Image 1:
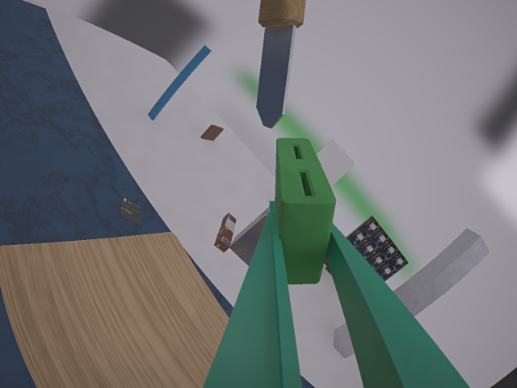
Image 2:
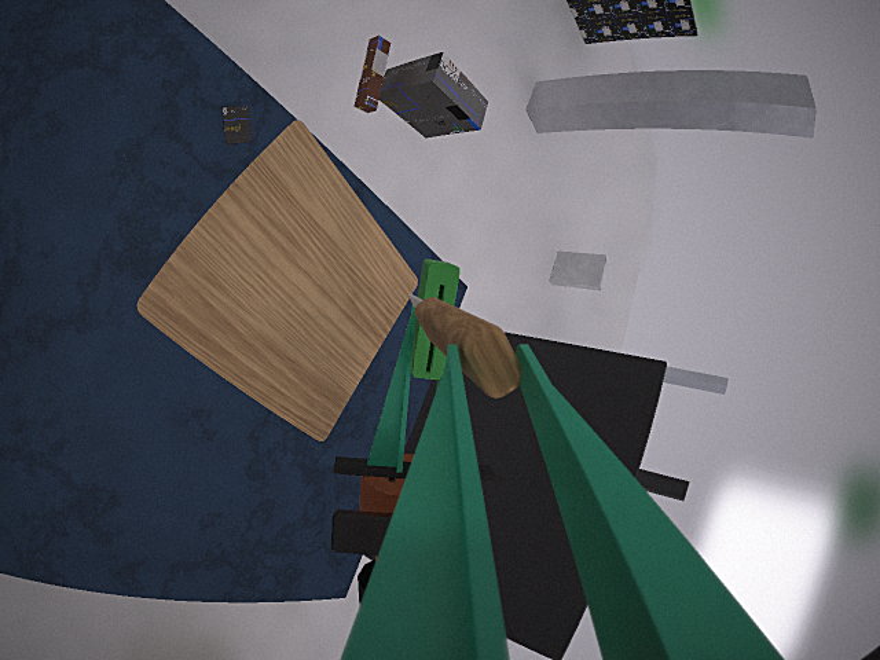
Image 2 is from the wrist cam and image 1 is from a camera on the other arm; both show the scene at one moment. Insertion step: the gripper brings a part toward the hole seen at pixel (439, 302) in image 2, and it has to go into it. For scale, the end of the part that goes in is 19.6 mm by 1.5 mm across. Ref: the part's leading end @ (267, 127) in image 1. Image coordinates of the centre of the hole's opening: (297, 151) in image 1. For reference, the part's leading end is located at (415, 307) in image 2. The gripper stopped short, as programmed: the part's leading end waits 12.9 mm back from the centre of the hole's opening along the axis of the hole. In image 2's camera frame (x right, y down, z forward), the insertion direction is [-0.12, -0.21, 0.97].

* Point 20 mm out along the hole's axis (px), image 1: (299, 111)
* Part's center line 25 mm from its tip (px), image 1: (273, 74)
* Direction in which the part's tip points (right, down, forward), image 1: [-0.10, 0.89, 0.45]
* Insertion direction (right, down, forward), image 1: [0.00, 0.87, 0.49]
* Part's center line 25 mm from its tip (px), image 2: (424, 313)
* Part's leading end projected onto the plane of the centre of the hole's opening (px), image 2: (414, 304)
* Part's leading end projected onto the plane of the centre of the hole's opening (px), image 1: (267, 152)
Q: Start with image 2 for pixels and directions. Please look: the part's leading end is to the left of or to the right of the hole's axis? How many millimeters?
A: 15.3 mm left
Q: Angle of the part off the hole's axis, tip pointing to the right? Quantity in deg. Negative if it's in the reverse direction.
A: -6.6
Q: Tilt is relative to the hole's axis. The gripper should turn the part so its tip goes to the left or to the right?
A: So the tip goes to the right.
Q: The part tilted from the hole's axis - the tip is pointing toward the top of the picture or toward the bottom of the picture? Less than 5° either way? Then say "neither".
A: neither
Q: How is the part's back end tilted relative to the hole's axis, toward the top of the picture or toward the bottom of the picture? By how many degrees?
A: 2.0° up
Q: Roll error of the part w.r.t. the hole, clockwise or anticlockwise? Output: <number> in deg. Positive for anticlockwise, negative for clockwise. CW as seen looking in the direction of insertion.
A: 37.8
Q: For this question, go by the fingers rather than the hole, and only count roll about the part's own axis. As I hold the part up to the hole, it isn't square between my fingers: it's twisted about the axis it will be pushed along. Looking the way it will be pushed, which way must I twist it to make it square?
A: Clockwise
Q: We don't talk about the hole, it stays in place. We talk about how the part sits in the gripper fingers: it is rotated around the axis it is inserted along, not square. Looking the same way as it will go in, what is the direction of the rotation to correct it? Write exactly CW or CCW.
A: CW
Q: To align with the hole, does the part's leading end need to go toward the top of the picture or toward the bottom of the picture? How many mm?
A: 1.0 mm up
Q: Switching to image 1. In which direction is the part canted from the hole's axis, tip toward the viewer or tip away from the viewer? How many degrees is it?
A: 3.4° toward
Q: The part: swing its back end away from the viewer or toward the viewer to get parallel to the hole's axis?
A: Toward
